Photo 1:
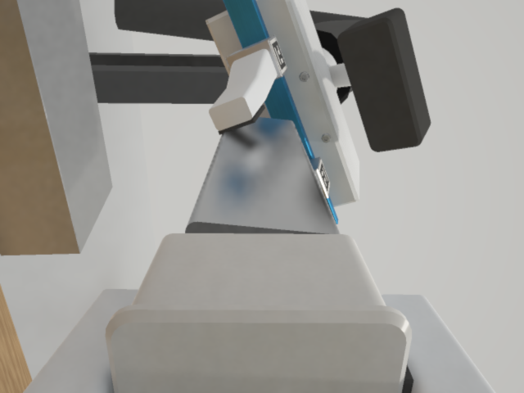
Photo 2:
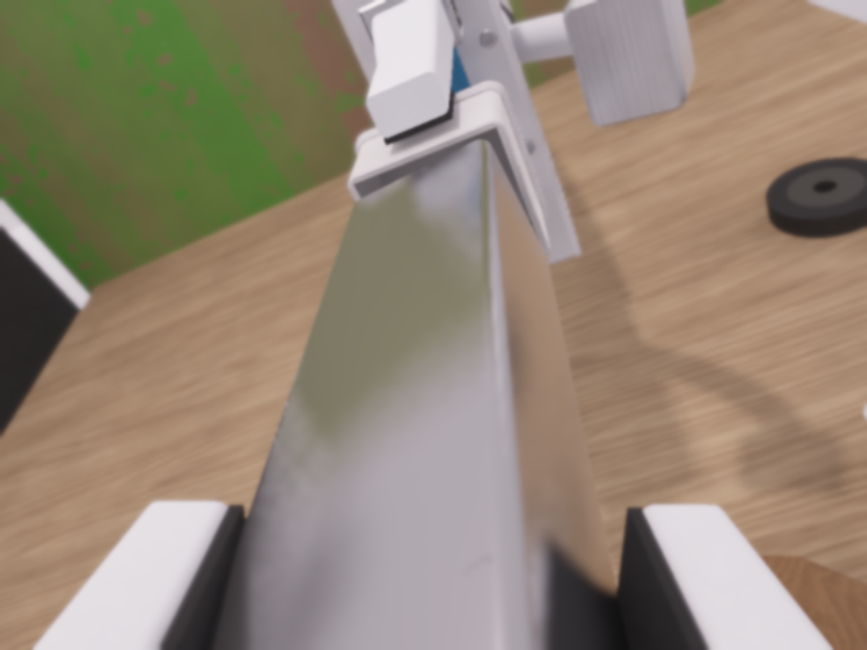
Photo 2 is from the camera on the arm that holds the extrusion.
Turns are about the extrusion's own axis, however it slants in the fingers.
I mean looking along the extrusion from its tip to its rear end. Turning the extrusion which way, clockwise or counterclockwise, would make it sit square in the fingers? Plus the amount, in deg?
29° counterclockwise
